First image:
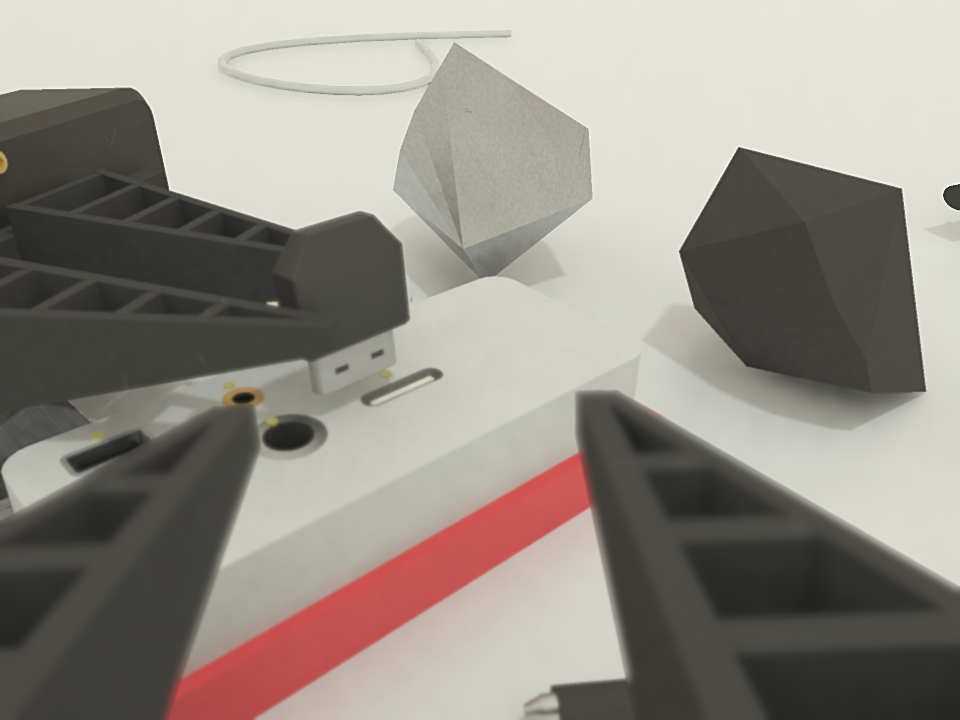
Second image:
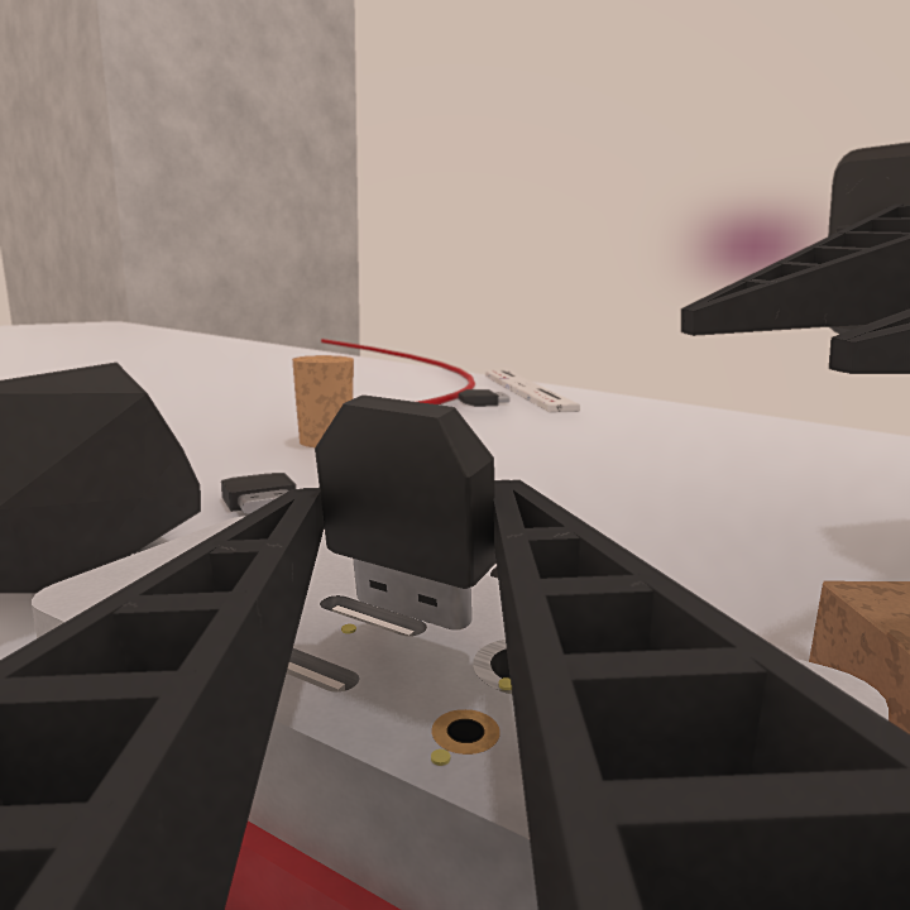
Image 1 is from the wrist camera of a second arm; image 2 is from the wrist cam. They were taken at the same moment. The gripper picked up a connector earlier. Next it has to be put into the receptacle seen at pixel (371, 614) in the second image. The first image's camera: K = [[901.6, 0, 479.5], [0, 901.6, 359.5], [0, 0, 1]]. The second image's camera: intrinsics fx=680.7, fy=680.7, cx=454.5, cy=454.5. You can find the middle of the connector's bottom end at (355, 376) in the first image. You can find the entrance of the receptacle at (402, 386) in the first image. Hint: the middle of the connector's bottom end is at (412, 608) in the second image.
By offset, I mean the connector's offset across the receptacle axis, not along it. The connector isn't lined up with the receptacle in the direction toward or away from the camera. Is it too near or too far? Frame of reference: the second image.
Too near

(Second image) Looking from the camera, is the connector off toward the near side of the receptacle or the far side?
Near side

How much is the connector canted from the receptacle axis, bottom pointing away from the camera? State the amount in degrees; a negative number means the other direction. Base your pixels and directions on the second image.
6

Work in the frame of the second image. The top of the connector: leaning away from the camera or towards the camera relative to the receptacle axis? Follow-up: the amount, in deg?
Towards, 6°

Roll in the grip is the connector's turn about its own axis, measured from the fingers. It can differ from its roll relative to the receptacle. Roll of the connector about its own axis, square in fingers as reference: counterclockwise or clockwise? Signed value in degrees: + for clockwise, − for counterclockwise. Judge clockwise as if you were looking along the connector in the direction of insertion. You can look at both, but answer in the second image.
30

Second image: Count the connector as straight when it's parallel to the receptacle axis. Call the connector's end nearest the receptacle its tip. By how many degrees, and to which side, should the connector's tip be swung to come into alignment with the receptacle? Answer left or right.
4 degrees, left
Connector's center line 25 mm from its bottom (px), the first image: (336, 242)
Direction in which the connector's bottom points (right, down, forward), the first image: [0.06, 0.90, 0.43]
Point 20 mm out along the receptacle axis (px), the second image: (370, 482)
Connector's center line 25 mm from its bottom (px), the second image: (400, 432)
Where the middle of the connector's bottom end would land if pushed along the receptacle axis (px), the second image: (412, 638)
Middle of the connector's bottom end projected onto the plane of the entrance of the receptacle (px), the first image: (356, 397)
